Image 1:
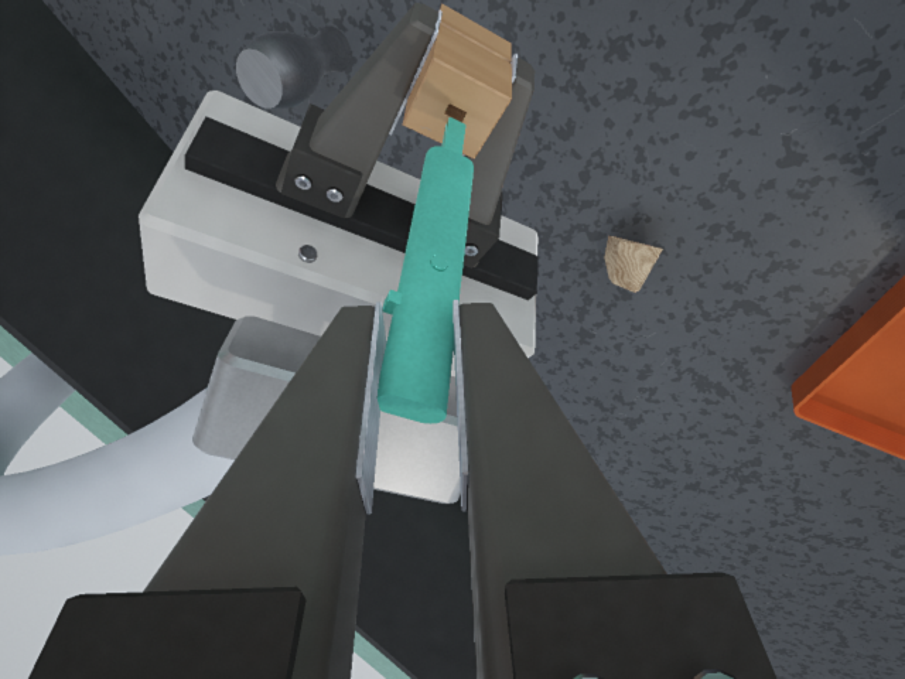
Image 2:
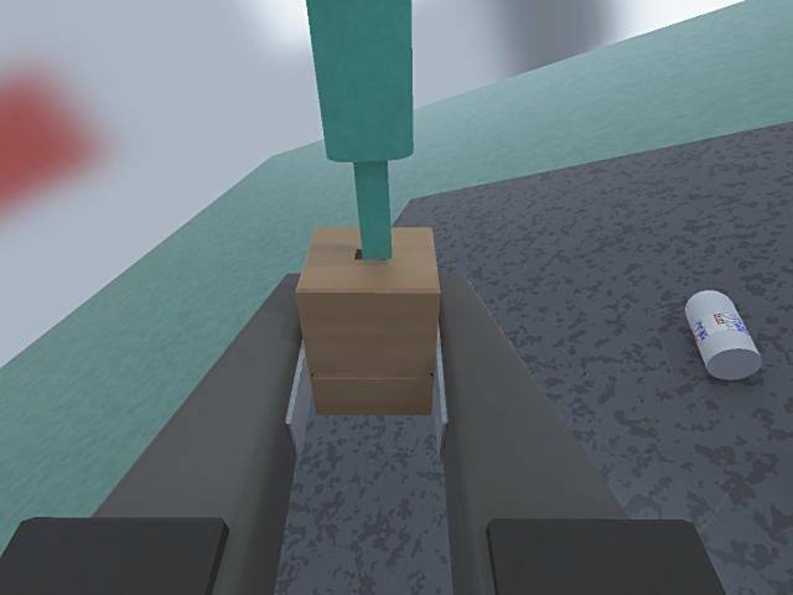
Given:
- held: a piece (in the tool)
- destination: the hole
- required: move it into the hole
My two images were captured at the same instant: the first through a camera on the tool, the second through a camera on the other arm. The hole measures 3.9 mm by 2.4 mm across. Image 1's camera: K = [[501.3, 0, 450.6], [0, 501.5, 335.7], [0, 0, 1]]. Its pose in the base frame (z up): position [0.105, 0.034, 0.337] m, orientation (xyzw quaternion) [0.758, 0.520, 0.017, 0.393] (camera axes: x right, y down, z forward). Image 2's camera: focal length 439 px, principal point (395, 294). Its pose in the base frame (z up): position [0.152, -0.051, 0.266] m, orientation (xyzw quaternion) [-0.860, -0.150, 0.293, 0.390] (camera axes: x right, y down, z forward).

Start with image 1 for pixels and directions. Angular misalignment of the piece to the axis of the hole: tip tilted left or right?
right

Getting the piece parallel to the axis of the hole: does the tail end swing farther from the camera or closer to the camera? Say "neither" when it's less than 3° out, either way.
neither

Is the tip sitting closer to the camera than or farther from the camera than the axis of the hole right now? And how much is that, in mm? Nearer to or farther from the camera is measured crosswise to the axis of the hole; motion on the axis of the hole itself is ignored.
1.9 mm farther

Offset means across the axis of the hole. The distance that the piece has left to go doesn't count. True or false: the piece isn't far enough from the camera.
False

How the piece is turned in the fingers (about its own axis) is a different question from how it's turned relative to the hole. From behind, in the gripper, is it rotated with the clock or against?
with

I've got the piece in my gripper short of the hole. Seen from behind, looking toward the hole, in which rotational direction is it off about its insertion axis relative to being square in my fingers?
Clockwise
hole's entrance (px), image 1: (455, 113)
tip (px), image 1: (455, 125)
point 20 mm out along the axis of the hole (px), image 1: (449, 177)
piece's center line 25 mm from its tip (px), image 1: (442, 206)
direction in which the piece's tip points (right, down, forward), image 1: [0.09, -0.80, 0.59]
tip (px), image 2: (377, 254)
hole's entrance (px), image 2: (370, 254)
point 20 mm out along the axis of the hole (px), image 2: (363, 85)
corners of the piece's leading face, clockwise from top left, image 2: (363, 251), (391, 249), (392, 258), (362, 260)
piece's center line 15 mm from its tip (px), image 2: (368, 131)
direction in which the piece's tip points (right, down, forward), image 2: [0.04, 0.79, 0.61]
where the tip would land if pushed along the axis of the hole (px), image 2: (377, 261)
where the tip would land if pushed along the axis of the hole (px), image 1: (456, 122)

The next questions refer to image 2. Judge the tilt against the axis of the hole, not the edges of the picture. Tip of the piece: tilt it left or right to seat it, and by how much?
Left by 2°

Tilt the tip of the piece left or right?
Left
